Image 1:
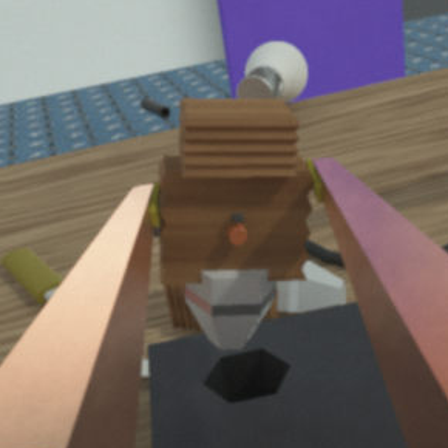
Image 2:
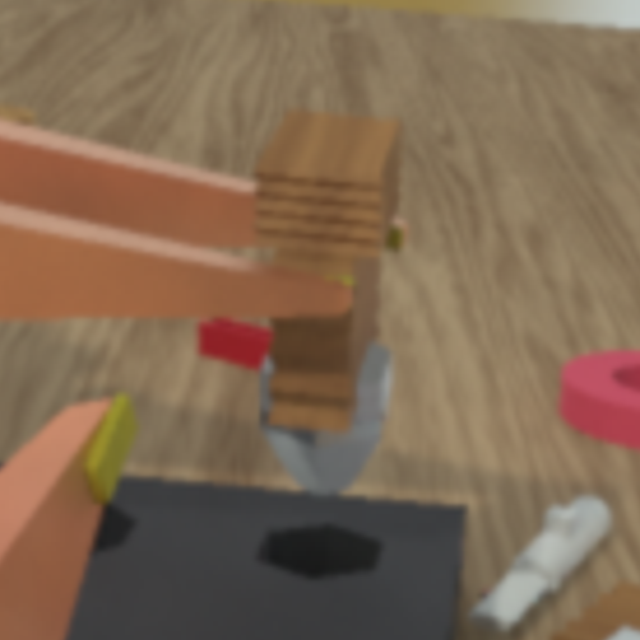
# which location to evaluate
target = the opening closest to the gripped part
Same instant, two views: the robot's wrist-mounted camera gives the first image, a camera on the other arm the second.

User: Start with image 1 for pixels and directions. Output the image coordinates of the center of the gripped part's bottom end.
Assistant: (229, 339)

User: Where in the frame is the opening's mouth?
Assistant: (247, 374)

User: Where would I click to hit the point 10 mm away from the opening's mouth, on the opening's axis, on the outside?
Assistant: (241, 343)

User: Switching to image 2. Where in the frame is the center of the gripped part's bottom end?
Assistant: (325, 479)

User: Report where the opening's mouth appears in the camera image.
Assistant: (320, 550)

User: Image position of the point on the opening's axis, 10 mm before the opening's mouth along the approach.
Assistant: (322, 497)

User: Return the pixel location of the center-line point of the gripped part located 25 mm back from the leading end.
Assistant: (327, 351)

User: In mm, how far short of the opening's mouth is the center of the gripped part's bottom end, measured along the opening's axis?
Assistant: 12.2 mm

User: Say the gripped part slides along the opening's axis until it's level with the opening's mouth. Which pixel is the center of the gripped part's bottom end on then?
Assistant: (322, 543)

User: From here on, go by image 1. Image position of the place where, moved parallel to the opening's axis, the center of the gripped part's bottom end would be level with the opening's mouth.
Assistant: (236, 377)

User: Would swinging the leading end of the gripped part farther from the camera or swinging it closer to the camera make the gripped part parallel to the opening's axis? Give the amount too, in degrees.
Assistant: 1 degree farther

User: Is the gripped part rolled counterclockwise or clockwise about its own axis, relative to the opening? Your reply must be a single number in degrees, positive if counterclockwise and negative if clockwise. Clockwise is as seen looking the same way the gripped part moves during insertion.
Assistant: -1

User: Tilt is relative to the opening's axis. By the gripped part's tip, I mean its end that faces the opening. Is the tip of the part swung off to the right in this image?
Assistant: No.

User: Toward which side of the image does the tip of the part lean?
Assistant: Left
